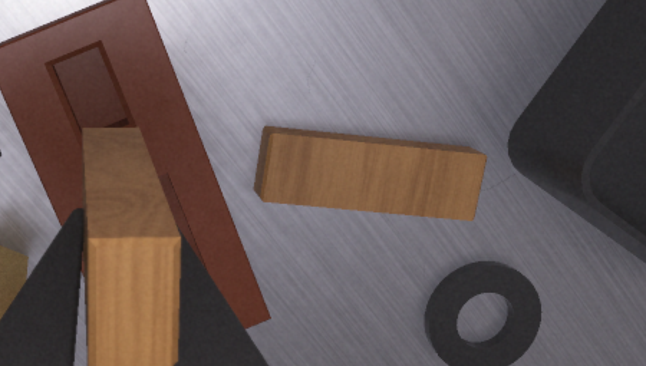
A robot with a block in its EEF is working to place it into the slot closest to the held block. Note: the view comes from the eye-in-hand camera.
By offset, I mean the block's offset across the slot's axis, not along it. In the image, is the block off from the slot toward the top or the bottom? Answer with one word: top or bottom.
bottom
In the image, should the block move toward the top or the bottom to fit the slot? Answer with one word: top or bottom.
top
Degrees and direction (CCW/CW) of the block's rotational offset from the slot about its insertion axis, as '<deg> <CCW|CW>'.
23 CW
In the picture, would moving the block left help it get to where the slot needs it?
Yes
